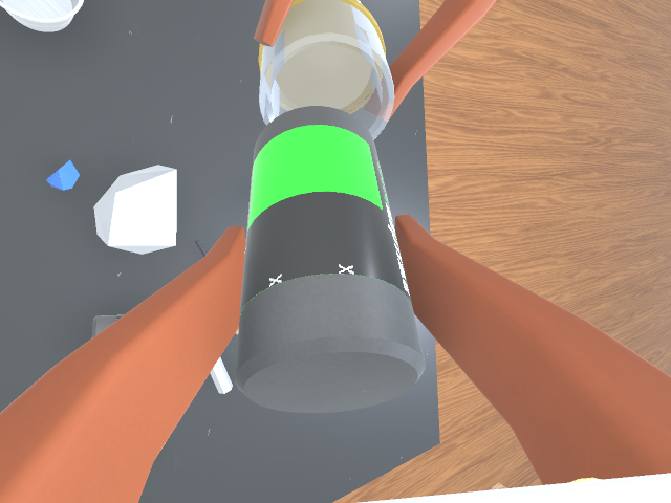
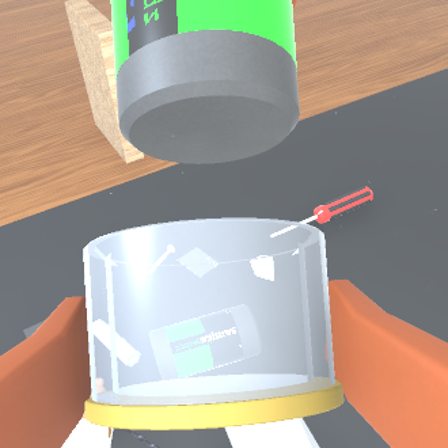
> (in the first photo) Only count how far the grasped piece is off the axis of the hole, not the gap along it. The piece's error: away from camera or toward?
Away from the camera.
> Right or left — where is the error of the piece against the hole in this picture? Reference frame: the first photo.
Left
